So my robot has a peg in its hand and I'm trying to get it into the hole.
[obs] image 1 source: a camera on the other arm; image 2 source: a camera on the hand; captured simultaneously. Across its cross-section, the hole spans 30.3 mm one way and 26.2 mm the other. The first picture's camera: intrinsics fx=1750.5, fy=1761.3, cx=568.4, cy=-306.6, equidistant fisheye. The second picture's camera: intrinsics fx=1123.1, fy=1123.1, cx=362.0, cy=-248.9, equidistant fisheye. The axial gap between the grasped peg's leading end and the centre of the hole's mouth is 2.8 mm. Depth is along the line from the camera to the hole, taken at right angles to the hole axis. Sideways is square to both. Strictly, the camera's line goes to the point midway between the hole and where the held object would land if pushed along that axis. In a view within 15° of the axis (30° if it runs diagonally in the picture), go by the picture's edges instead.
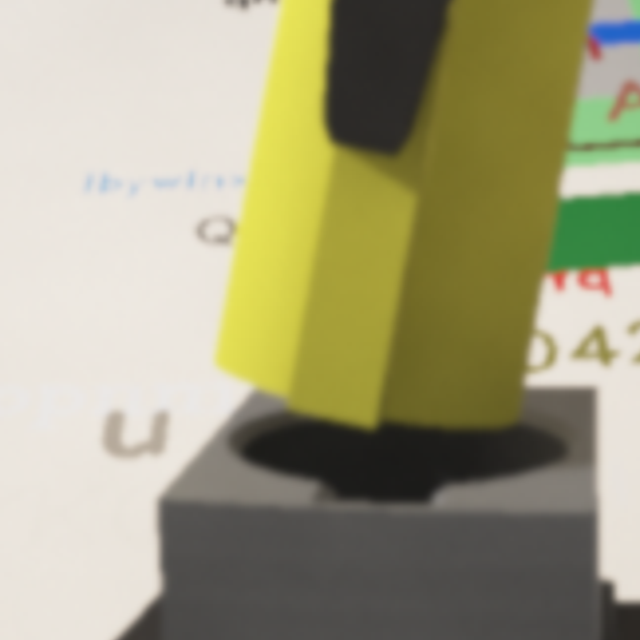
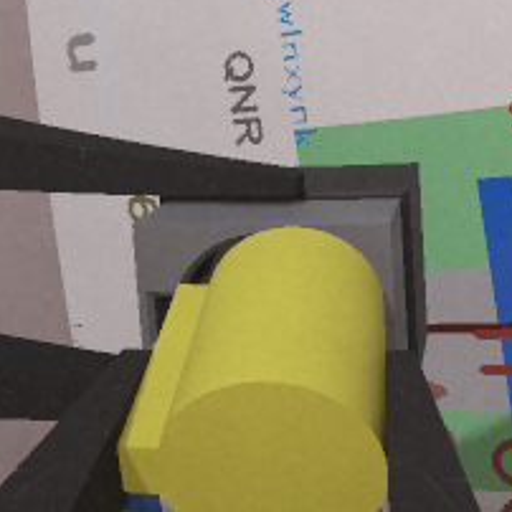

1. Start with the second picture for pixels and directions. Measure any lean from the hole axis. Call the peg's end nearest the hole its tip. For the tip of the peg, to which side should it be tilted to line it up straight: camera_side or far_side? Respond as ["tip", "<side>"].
["tip", "far_side"]
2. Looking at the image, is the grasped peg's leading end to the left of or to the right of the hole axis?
Right
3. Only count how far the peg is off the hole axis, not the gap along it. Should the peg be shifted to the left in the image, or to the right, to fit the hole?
It should be shifted to the left.
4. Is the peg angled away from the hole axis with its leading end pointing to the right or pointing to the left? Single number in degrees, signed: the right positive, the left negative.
-10
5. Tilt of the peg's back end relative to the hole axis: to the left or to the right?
Right
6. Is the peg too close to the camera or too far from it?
Too close
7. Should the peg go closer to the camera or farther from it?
Farther
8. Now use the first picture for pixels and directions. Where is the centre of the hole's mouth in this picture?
[404, 438]
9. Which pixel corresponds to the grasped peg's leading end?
[366, 389]
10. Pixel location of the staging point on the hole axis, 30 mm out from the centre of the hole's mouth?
[398, 67]
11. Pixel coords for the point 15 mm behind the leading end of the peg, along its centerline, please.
[398, 214]
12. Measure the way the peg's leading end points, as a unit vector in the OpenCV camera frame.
[-0.18, 0.95, -0.25]
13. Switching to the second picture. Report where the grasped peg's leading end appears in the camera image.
[295, 305]
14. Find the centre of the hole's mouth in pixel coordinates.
[264, 322]
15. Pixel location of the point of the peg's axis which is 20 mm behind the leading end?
[285, 372]
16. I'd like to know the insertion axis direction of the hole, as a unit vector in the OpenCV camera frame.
[0.11, 0.20, 0.97]
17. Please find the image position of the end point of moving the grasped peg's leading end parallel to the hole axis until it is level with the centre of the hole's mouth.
[298, 299]
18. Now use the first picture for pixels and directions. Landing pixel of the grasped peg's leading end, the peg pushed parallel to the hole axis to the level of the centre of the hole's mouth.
[366, 421]
